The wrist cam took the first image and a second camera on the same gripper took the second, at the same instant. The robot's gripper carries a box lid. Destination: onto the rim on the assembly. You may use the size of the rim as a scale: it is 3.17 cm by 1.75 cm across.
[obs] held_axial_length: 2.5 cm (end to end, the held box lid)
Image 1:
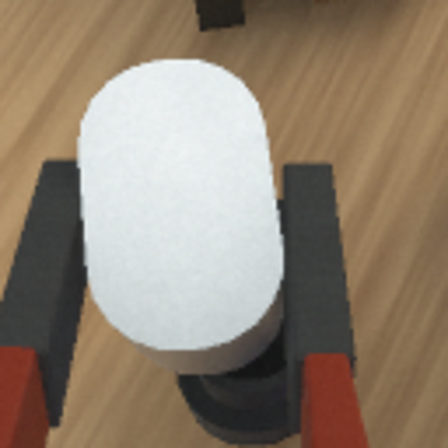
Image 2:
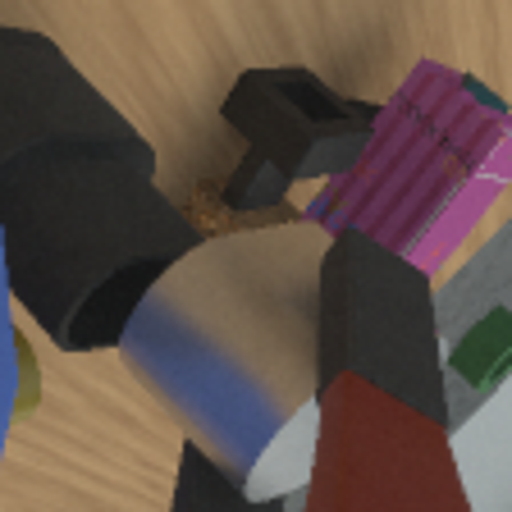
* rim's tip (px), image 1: [247, 290]
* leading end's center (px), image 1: [196, 247]
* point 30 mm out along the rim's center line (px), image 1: [242, 232]
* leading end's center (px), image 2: [226, 294]
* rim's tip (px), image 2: [144, 301]
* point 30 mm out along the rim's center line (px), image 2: [294, 459]
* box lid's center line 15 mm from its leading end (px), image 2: [301, 369]
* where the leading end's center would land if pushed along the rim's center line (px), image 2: [192, 260]
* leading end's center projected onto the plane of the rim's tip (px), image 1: [199, 260]

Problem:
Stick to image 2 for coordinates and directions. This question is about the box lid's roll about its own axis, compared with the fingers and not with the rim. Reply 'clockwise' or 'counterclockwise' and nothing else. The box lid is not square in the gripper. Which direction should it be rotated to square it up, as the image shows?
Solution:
clockwise

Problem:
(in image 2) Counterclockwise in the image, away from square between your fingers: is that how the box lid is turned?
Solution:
Yes

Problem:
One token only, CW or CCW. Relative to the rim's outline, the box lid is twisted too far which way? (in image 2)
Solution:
CCW

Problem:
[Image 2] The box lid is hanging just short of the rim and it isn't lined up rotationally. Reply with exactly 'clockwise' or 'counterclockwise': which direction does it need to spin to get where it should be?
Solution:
clockwise

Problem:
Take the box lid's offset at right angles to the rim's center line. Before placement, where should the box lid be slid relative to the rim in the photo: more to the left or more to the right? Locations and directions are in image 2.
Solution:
It should be slid more to the left.

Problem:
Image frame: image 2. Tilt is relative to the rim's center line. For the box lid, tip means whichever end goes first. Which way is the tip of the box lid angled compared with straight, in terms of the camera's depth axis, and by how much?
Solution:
Away from the camera, 3°

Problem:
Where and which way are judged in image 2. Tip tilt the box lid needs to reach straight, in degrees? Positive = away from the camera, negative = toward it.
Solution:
-3°

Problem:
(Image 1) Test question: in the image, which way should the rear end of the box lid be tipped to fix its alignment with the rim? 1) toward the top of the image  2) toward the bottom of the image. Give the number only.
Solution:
1

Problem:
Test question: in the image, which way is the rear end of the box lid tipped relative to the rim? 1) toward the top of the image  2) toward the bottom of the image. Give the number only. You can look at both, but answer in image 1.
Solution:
2

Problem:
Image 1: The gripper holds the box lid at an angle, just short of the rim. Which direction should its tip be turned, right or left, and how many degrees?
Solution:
Left, 2 degrees

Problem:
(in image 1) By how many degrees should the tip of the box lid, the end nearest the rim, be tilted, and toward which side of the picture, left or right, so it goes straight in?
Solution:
2° to the left
